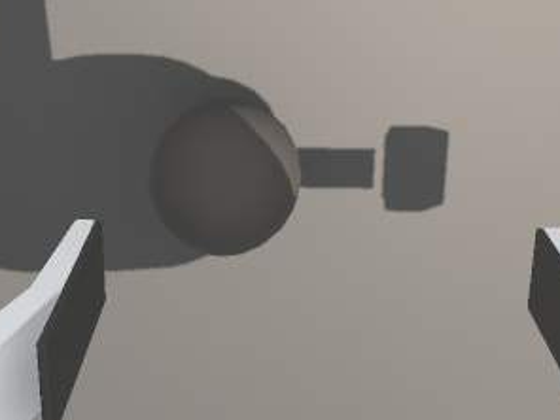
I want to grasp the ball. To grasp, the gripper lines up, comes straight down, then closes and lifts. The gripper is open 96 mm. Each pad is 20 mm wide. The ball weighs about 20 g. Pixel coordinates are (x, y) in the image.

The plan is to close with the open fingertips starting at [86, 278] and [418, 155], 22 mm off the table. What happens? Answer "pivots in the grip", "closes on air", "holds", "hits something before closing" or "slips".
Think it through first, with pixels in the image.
Way in: clear.
The fingers overlap it by 18 mm from their tips.
Width at the pads: 38 mm
Once gripped, the pads press on it about 15° from head-on.
Weight: about 20 g
Center of mass: [225, 173], 11 mm horizontally from the middle of where it's gripped
The pads can hold that.
Answer: holds
